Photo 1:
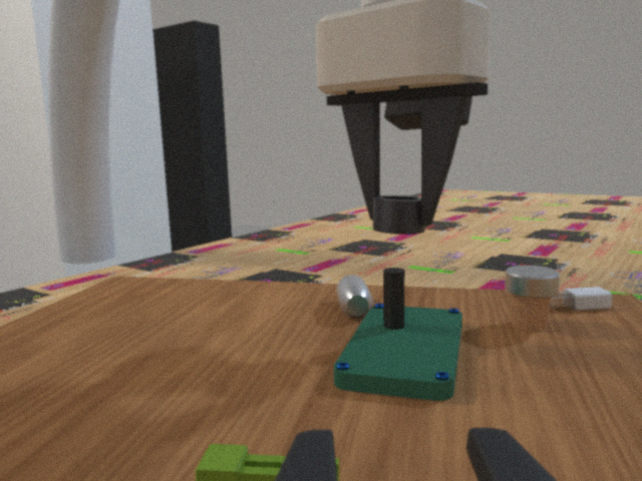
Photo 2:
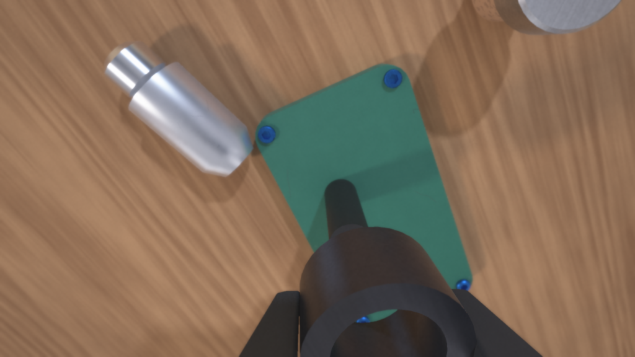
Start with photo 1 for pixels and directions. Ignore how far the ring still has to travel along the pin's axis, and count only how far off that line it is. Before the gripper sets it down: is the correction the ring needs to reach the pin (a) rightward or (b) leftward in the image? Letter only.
b

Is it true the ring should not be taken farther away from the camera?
Yes

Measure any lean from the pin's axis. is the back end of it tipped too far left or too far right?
right

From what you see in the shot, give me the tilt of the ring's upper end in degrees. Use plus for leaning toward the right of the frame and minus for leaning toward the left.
3°
